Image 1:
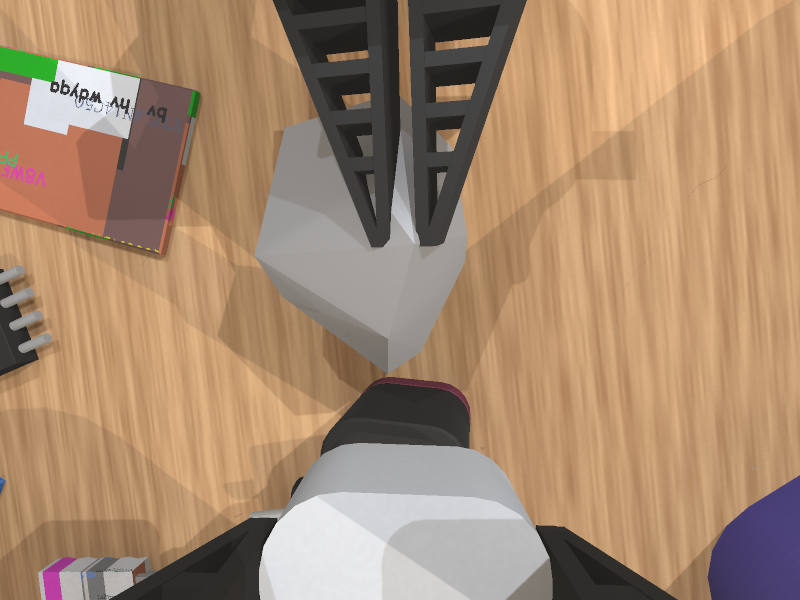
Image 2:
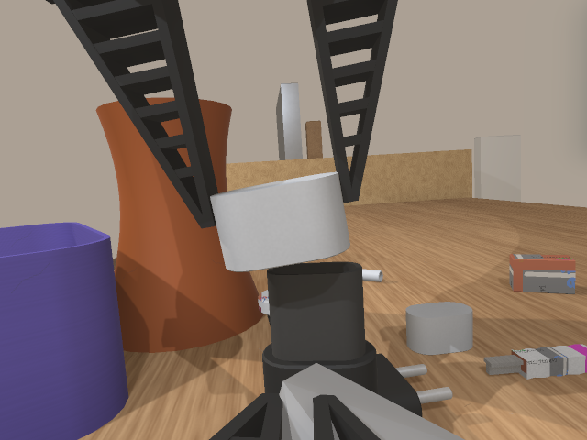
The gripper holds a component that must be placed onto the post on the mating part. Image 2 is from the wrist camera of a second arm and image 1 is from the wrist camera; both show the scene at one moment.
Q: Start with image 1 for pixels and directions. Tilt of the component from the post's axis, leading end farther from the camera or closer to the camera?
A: Farther
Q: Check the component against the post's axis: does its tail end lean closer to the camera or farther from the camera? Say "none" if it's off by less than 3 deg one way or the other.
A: Closer
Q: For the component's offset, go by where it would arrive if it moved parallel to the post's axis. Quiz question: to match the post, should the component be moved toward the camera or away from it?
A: Away from it
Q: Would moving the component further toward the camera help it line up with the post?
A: No
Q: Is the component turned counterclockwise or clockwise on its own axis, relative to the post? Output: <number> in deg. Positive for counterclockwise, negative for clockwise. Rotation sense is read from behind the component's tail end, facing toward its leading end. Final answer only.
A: 3
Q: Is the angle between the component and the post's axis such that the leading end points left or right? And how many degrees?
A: 6 deg left
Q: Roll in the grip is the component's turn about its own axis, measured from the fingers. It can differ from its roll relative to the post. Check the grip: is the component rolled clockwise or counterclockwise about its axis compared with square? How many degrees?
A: 1 deg clockwise
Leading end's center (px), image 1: [406, 510]
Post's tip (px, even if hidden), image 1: [370, 524]
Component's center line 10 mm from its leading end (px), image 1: [405, 542]
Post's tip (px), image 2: [313, 268]
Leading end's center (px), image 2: [288, 255]
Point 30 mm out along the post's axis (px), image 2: [307, 162]
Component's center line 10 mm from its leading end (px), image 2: [281, 219]
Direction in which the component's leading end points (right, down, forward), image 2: [0.18, 0.97, 0.16]
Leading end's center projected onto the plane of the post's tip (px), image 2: [289, 274]
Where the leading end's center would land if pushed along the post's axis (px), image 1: [410, 495]
